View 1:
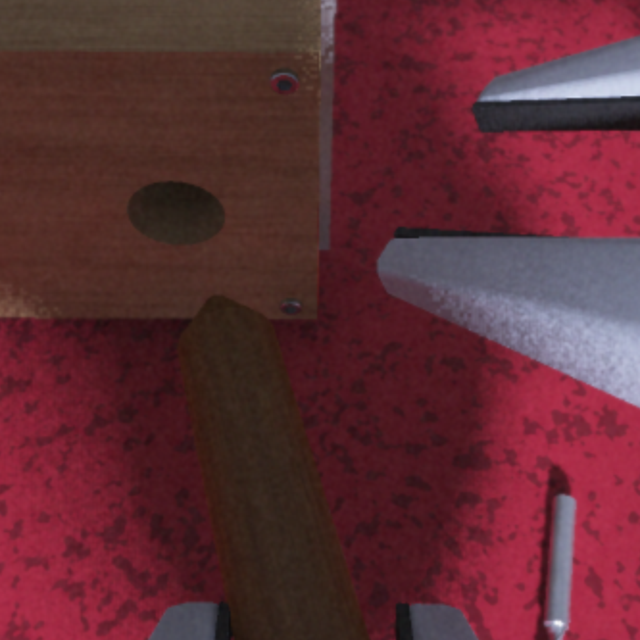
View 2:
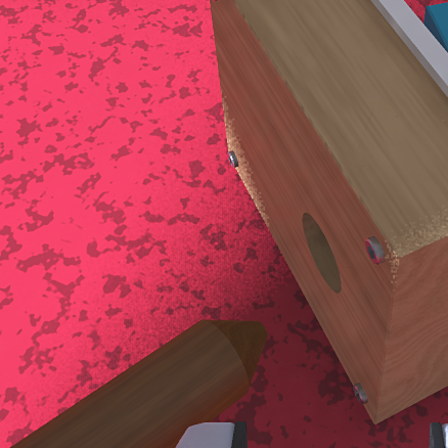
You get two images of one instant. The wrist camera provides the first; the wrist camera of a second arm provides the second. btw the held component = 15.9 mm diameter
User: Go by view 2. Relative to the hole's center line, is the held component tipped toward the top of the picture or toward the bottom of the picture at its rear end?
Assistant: Down
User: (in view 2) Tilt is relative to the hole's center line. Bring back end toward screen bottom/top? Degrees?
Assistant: Toward screen top, 9°
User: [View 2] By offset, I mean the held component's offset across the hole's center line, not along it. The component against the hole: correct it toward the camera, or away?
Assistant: away
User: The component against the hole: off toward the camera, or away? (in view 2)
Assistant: toward the camera
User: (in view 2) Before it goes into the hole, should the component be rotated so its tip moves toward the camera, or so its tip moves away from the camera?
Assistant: It should be rotated so its tip moves toward the camera.
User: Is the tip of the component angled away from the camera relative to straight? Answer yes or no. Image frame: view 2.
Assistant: yes
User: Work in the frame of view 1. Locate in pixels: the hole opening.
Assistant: (176, 214)
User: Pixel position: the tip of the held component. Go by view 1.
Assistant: (216, 302)
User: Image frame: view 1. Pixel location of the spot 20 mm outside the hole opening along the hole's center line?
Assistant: (164, 306)
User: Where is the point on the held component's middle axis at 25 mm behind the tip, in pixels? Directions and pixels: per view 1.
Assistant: (245, 417)
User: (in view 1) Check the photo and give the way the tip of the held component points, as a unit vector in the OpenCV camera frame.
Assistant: [-0.25, -0.62, 0.74]
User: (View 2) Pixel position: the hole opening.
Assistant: (321, 252)
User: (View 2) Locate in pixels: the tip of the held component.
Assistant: (261, 329)
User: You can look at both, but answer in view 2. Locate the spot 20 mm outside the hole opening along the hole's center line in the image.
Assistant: (229, 294)
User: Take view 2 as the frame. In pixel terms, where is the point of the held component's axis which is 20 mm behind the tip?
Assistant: (175, 390)
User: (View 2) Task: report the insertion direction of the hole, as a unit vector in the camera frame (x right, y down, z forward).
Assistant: [0.88, -0.33, 0.33]
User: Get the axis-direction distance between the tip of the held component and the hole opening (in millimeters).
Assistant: 17.0
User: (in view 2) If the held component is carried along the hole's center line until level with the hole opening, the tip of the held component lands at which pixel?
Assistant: (339, 292)
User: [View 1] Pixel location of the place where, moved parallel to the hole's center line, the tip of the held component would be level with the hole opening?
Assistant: (223, 225)
